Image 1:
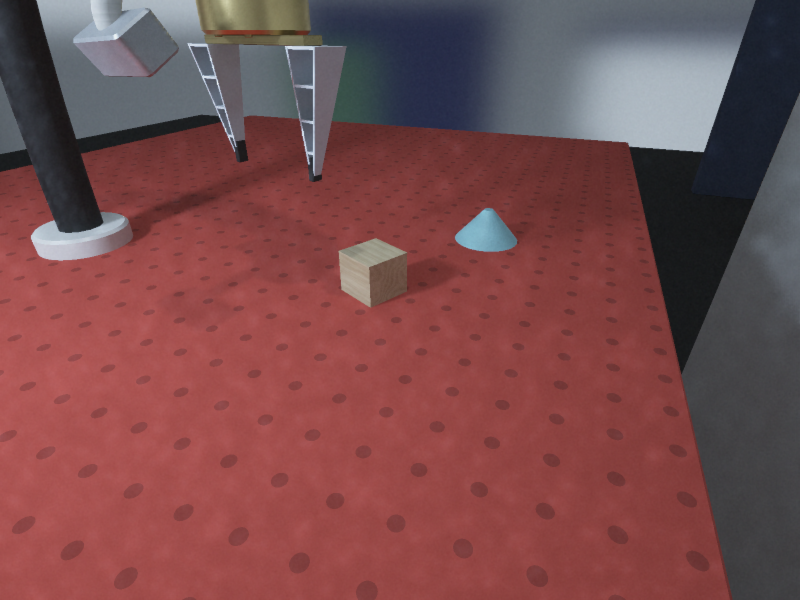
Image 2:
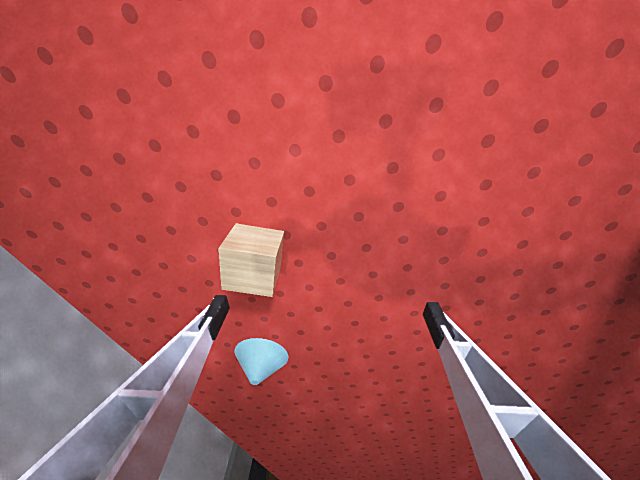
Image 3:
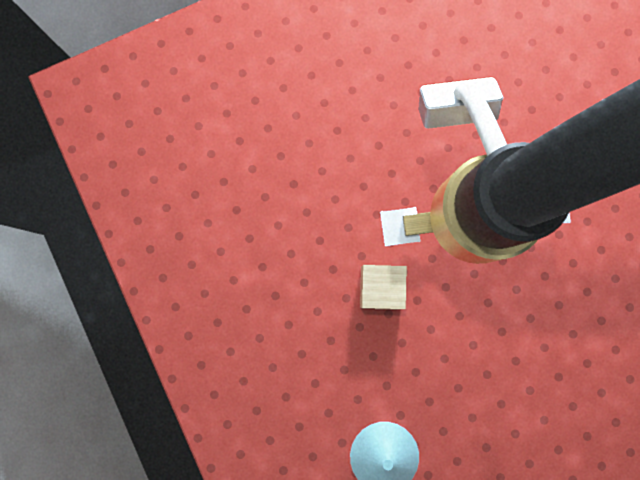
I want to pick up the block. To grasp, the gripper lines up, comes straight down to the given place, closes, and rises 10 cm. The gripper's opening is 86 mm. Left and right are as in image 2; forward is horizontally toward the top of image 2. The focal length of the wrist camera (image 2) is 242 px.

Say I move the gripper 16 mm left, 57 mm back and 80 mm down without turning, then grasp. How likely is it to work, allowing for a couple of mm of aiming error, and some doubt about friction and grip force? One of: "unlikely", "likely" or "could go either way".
unlikely

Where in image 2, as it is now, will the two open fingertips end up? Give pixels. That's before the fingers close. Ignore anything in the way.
[257, 277] and [358, 280]
